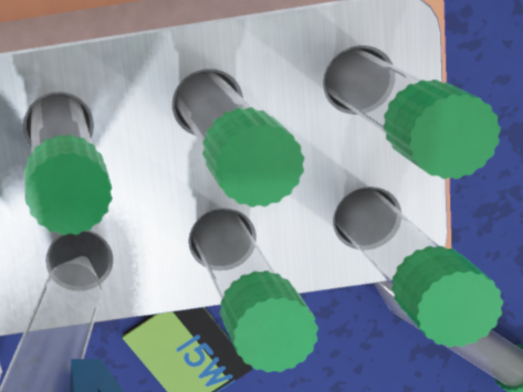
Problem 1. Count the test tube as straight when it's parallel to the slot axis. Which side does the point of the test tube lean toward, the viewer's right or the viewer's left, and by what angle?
The viewer's right, 15°
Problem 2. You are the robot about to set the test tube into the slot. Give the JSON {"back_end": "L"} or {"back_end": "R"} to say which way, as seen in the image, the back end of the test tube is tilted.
{"back_end": "L"}
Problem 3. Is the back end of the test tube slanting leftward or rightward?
It slants leftward.
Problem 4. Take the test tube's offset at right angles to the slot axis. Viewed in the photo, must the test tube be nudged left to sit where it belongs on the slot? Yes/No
Yes
